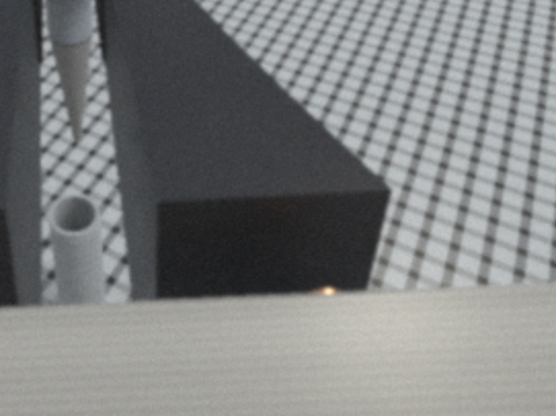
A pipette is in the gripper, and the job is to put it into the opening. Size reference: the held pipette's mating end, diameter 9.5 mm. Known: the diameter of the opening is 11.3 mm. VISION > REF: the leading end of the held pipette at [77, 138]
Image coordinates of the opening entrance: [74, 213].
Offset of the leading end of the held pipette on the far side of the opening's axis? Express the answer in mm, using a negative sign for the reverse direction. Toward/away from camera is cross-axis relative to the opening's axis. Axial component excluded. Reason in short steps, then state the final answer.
Leading end at [77, 138], opening at [74, 213]
Gap along the axis ≈ 28.3 mm
Pushed straight in, it lands at [83, 217]
Its miss has a component of 4.7 px to the near side
Scale that way ≈ 3.14 px/mm
Offset = 4.7 / 3.14 = 1.5 mm
=> -1.5

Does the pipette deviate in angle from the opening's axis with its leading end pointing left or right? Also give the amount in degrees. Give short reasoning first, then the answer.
Leading end at [77, 138]
30 mm back along its center line: [70, 36]
If it were straight, that would be at [68, 37]
The difference has a component of 2.5 px right
At about 4.53 px/mm, that's 2.5 / 4.53 = 0.6 mm
Its top leans asin(0.6 / 30) = 1° that way, so its leading end points left
=> Left, 1°

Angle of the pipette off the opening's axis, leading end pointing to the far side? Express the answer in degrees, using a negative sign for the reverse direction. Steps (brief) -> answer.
Leading end at [77, 138]
30 mm back along its center line: [70, 36]
If it were straight, that would be at [68, 37]
The difference has a component of 1.2 px to the far side
At about 2.69 px/mm, that's 1.2 / 2.69 = 0.4 mm
Its top leans asin(0.4 / 30) = 1° that way, so its leading end points to the near side
=> -1
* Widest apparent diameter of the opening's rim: 43 px
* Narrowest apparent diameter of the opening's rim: 35 px
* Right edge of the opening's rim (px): [95, 212]
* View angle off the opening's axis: 40°
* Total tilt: 1°
